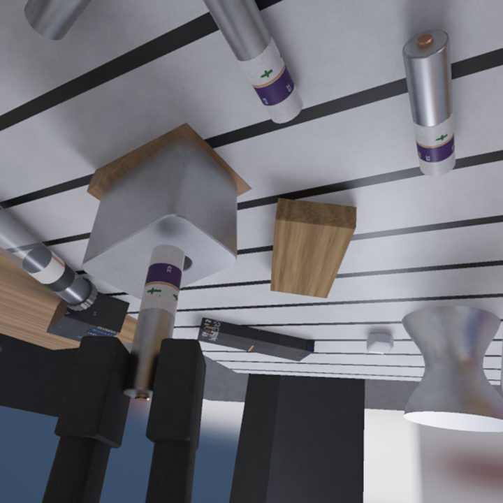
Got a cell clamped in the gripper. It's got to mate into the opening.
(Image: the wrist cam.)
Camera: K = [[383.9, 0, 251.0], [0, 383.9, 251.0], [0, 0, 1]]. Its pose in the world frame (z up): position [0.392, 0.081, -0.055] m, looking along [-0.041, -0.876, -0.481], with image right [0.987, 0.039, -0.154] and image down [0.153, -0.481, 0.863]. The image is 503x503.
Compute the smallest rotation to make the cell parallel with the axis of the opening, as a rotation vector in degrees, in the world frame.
[-2, 3, 0]

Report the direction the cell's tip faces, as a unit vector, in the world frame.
[-0.12, -0.09, -0.99]

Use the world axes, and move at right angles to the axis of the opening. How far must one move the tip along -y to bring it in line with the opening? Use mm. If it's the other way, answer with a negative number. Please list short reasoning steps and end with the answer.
Move right ≈ 2.9 mm, along [0.97, -0.19, -0.14]
Move farther from the camera ≈ 12.5 mm, along [-0.17, -0.97, 0.16]
y: 2.9 × -0.19 + 12.5 × -0.97 = -12.7 mm
=> 12.7

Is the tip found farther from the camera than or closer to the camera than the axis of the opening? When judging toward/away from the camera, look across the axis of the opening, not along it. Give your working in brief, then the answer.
Tip at x=168, y=253, opening at x=176, y=263
Gap along the axis ≈ 5.0 mm
Pushed straight in, it lands at x=170, y=240
Its miss has a component of 21.3 px closer to the camera
Scale that way ≈ 1.7 px/mm
Offset = 21.3 / 1.7 = 12.5 mm
=> closer

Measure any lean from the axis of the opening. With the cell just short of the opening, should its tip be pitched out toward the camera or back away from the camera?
Back away from the camera

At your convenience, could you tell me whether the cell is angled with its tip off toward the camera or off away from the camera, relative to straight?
Toward
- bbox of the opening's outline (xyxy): [160, 253, 191, 271]
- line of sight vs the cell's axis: 57°
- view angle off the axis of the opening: 56°
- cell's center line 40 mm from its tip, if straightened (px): x=152, y=376
